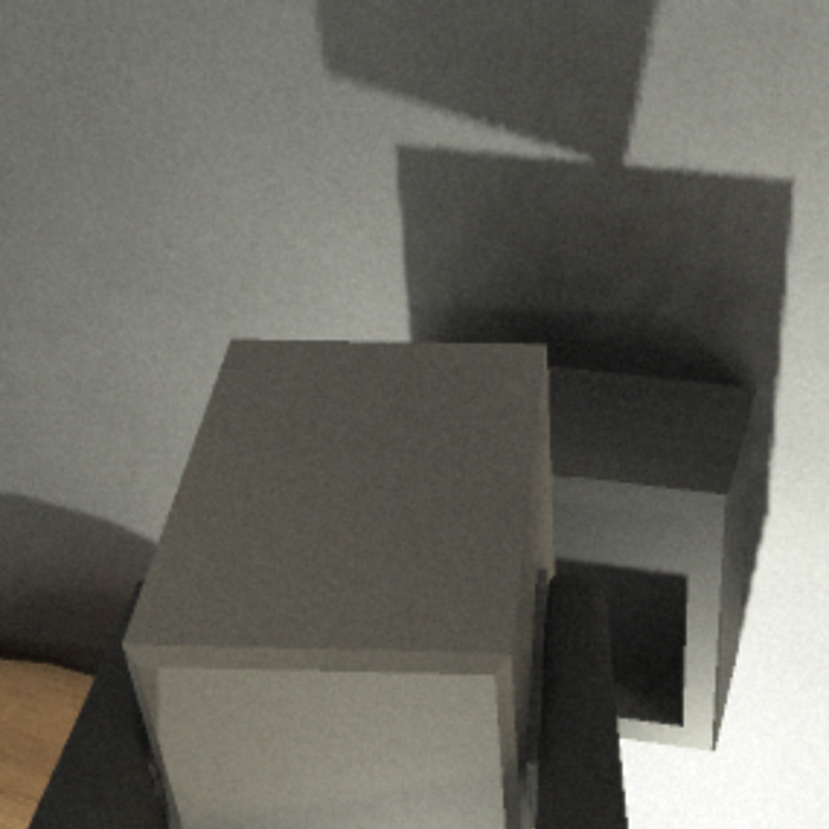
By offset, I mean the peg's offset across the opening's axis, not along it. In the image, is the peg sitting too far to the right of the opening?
No

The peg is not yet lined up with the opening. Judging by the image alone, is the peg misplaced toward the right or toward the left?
Toward the left

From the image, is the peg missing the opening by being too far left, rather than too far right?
Yes

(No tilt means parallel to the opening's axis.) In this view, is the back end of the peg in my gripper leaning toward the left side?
No

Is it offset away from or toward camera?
Toward

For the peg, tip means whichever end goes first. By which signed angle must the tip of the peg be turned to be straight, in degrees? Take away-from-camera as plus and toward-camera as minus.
-5°

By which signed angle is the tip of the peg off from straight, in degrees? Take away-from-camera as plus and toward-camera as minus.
+5°
